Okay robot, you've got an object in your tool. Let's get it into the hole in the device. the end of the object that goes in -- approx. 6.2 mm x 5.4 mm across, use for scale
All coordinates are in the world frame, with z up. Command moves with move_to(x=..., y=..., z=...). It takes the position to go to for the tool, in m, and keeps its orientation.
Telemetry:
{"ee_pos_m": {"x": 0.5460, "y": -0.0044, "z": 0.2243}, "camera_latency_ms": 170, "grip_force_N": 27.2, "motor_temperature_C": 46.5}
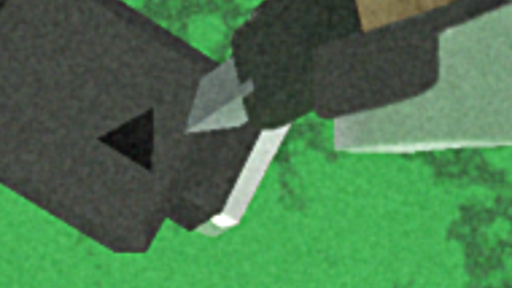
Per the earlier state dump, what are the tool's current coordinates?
{"x": 0.5460, "y": -0.0044, "z": 0.2243}

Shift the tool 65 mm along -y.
move_to(x=0.5460, y=-0.0694, z=0.2243)

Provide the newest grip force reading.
27.2 N
